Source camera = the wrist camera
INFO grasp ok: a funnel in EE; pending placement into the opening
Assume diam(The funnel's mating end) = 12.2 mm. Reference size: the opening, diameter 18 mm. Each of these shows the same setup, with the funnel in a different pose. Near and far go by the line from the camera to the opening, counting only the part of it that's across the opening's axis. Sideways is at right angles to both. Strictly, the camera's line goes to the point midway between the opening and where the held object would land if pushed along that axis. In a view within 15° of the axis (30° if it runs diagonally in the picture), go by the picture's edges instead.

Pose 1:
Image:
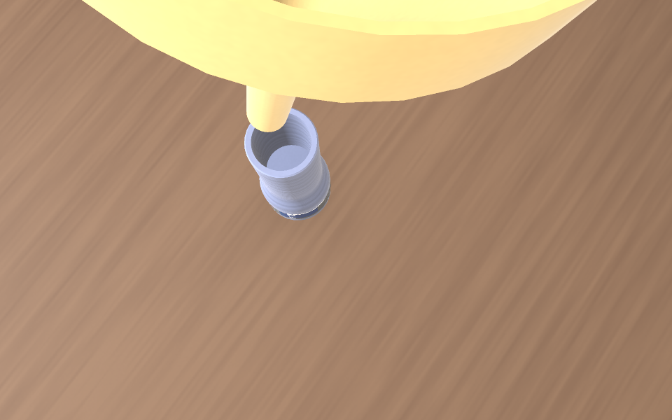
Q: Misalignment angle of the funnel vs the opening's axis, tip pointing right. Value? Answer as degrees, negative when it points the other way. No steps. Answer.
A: -10.8
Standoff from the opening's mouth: 27.8 mm

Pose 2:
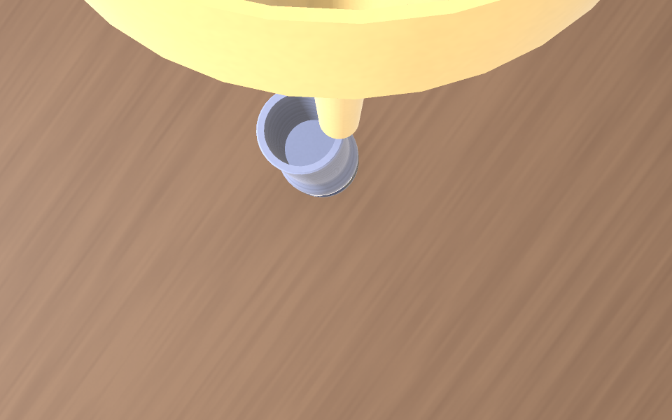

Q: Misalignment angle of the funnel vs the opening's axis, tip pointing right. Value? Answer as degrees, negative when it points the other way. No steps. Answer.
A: -3.1

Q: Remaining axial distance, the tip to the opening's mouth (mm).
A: Unclear when looking along the axis: roughly 0 to 4 mm. A side view would settle it.

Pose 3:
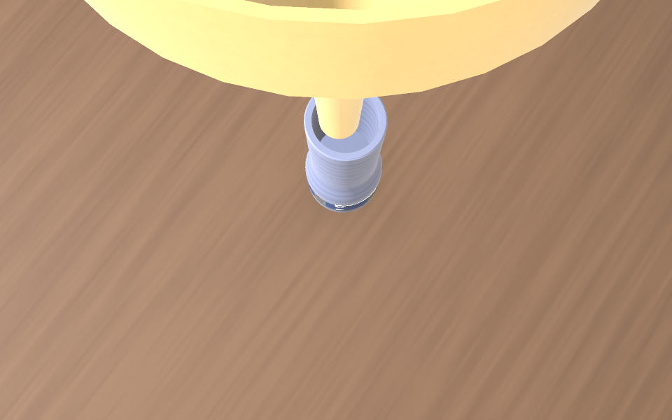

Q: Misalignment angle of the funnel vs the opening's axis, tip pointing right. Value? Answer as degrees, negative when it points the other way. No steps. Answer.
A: 0.0
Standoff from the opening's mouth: 9.4 mm

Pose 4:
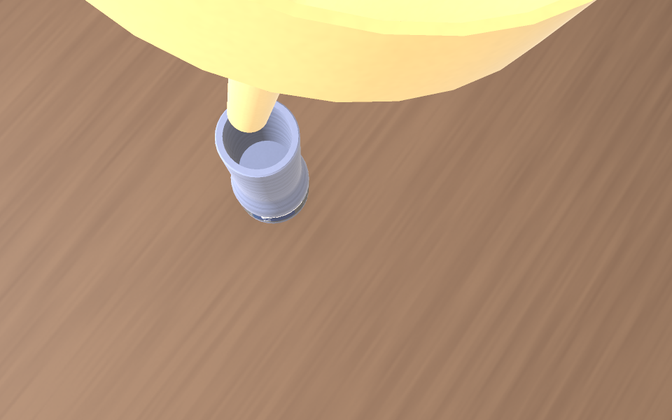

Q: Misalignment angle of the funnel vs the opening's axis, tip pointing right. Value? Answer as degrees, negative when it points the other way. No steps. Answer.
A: -10.5
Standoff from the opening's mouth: 11.4 mm

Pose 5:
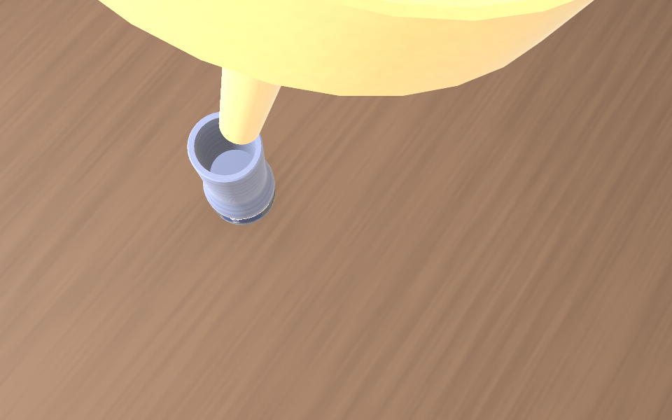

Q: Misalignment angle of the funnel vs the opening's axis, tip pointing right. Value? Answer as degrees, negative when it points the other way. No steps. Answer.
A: -9.8
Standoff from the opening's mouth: 30.5 mm

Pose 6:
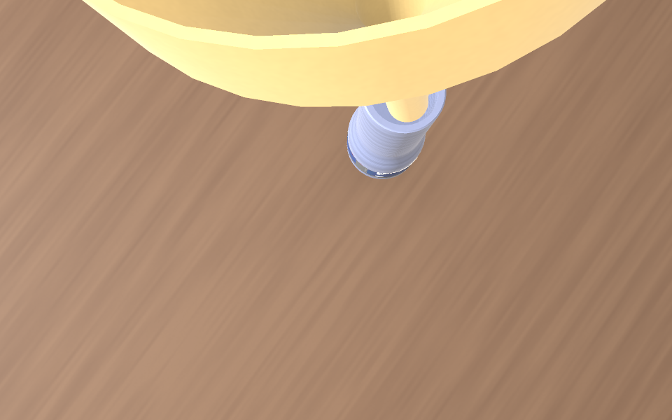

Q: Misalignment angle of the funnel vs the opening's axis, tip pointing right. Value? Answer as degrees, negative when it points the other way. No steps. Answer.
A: +11.3
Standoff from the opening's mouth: 8.8 mm

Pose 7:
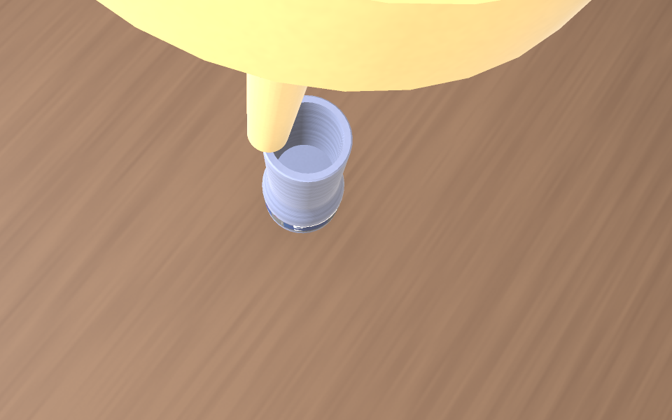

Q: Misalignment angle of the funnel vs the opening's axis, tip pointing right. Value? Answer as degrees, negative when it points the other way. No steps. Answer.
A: -6.7
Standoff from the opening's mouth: 0.7 mm

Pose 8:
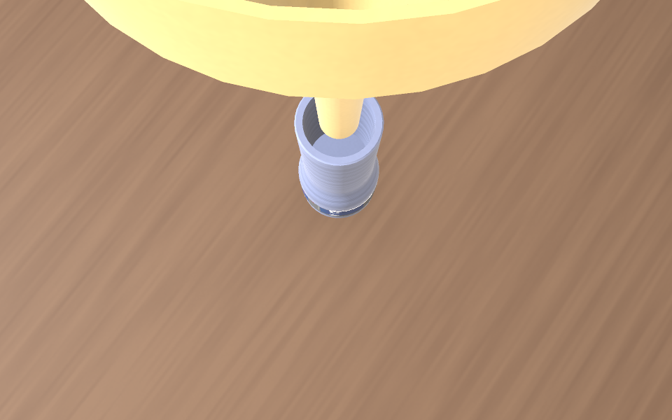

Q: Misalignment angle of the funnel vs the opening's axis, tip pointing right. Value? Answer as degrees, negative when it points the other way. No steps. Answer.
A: 0.0
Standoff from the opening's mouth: 1.4 mm
